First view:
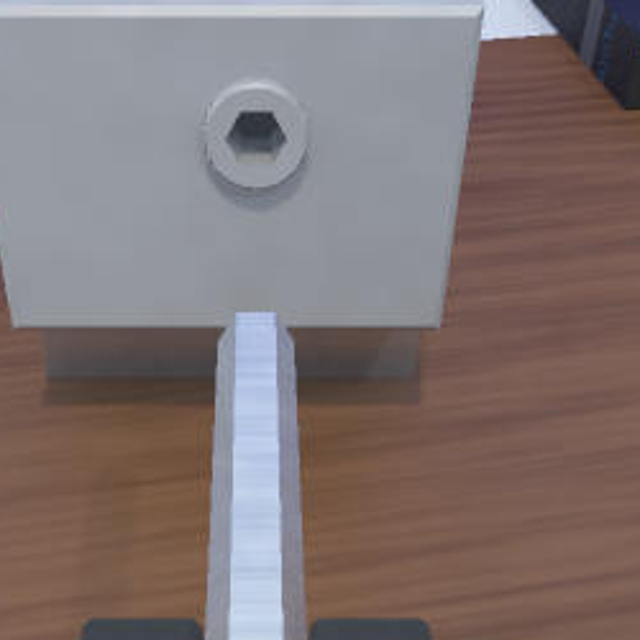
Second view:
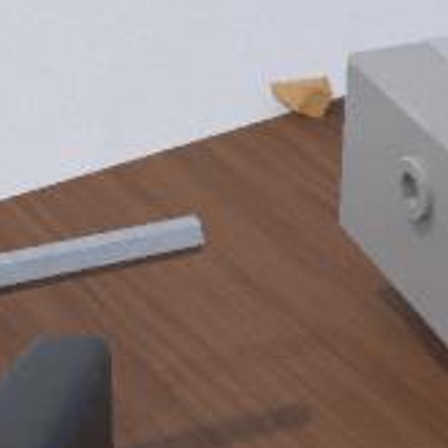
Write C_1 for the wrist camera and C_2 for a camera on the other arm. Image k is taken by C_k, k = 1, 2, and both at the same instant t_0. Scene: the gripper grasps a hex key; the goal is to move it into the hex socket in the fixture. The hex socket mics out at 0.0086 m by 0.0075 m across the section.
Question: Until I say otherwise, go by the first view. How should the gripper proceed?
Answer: It's lined up and straight, so guide it straight in.
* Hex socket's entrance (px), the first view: (256, 139)
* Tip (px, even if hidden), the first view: (256, 338)
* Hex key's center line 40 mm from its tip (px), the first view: (256, 607)
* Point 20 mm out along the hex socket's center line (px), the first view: (256, 207)
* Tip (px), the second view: (199, 233)
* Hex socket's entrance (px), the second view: (409, 190)
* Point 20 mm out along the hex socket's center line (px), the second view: (328, 206)
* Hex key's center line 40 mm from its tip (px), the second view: (12, 272)
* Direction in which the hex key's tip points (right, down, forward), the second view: [0.92, -0.19, 0.35]
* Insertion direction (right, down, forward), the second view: [0.92, -0.19, 0.35]
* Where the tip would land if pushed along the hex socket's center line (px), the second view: (409, 190)
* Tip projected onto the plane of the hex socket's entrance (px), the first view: (255, 140)
